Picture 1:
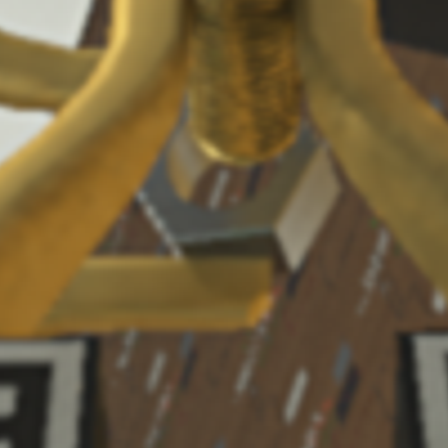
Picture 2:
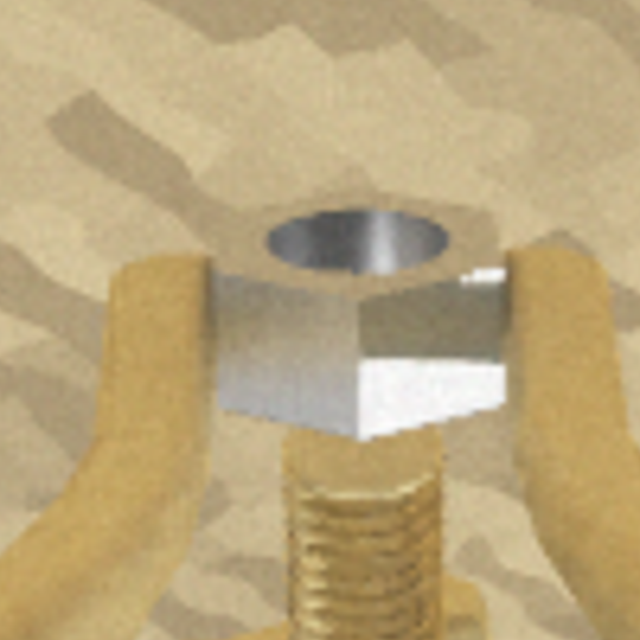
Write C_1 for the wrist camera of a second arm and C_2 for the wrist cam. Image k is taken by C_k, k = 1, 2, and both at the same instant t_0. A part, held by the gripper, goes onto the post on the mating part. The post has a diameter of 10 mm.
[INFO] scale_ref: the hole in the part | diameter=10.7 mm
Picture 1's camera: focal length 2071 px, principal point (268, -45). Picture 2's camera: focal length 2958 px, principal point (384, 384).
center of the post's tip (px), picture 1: (245, 119)
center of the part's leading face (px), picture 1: (223, 156)
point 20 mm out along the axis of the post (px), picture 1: (247, 228)
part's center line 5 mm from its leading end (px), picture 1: (235, 183)
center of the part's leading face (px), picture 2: (360, 378)
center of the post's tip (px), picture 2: (363, 444)
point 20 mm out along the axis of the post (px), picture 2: (358, 153)
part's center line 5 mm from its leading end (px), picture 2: (358, 297)
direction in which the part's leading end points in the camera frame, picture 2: [0.01, 0.92, 0.39]
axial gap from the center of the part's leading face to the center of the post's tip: 6 mm
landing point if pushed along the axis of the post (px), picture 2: (361, 464)
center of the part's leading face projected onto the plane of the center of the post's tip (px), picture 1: (222, 120)

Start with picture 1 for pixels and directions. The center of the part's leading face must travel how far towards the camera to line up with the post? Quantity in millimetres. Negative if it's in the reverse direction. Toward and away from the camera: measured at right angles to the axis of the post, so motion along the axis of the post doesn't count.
0

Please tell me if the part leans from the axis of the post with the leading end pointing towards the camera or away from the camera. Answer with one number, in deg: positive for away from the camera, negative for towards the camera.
0

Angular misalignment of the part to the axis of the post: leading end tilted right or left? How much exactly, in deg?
12° left

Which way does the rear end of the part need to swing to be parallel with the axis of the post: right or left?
left

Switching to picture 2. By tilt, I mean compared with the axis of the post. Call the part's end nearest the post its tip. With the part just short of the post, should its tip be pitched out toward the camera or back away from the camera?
Back away from the camera

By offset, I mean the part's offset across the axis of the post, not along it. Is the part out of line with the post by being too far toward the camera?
Yes
